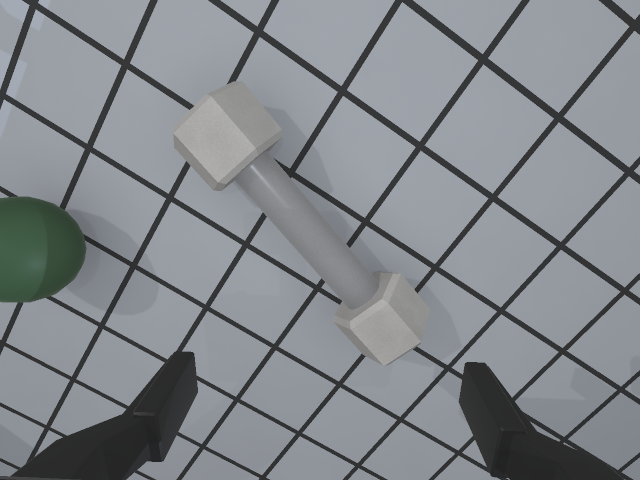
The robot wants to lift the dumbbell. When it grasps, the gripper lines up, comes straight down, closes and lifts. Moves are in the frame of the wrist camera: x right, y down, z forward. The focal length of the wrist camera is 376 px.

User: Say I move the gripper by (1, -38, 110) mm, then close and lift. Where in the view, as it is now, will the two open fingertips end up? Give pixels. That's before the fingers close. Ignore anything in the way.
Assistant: (259, 244) and (393, 247)

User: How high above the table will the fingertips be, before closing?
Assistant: 19 mm

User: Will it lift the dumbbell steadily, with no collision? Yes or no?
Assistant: No
